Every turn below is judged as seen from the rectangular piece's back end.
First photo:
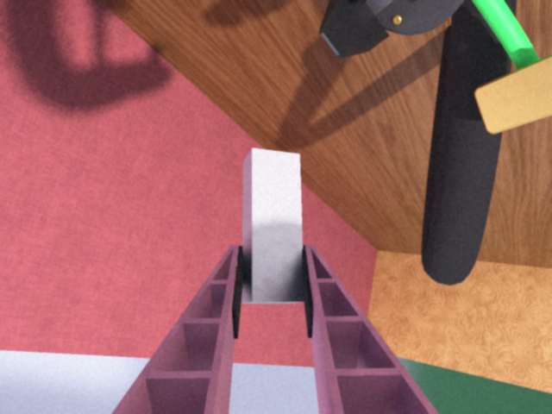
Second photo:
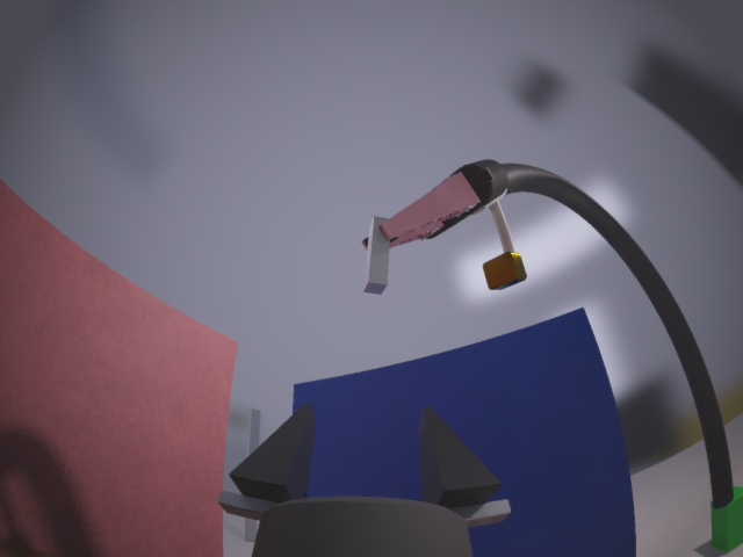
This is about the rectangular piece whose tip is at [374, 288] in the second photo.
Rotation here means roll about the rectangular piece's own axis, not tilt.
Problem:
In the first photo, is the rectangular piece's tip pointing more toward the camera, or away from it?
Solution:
away

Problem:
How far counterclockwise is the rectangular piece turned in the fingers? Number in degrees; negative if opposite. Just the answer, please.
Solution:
-19
